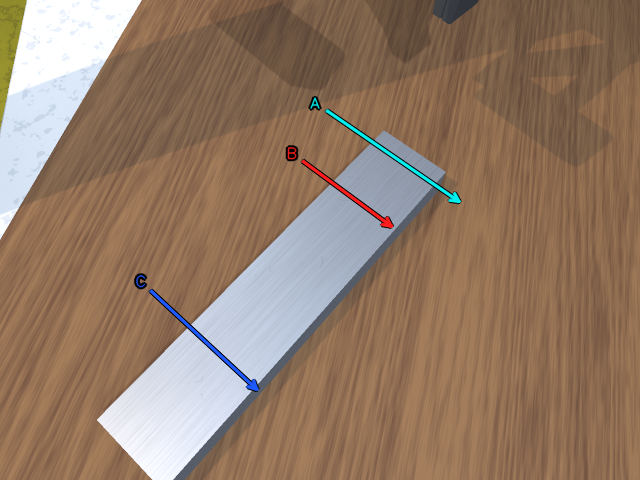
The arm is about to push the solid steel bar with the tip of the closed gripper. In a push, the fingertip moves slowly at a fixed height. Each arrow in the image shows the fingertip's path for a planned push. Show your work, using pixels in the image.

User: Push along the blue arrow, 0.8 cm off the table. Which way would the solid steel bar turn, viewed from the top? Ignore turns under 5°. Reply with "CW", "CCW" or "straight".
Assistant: Center of mass: [291, 289]
Path: [151, 291] to [256, 389]
Looking along the push, its line passes 4.4 cm right of the center of mass.
Pushing on the right turns it counterclockwise.
Answer: CCW
